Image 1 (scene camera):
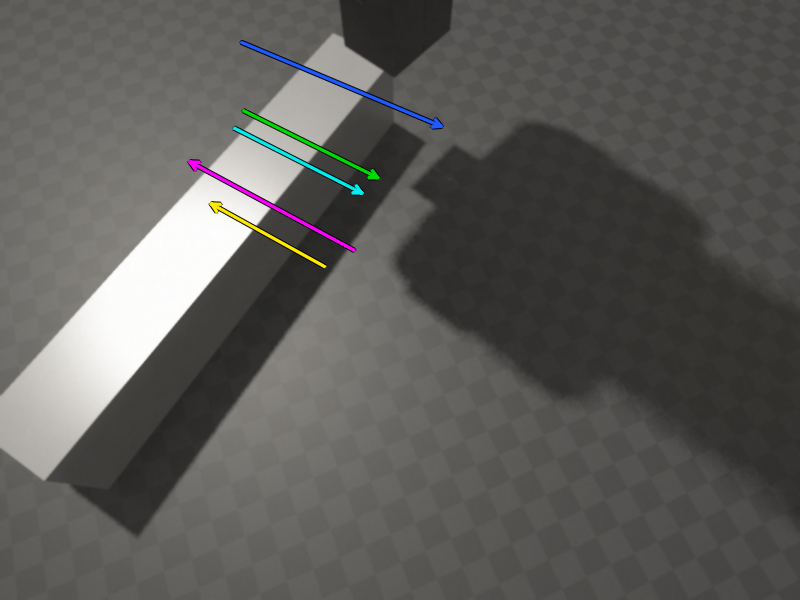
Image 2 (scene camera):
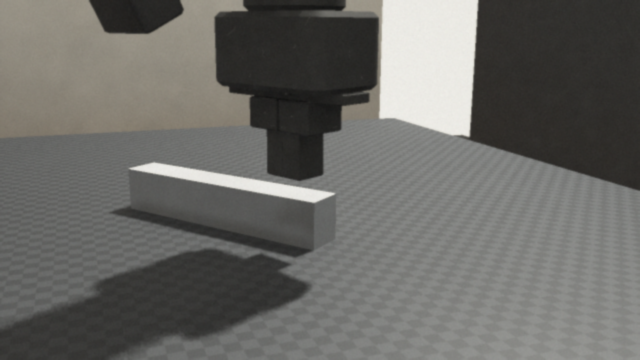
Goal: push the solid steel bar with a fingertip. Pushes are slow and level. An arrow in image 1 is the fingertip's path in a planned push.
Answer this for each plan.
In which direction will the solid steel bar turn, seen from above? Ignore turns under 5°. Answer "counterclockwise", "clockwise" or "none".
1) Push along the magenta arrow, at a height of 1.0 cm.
counterclockwise
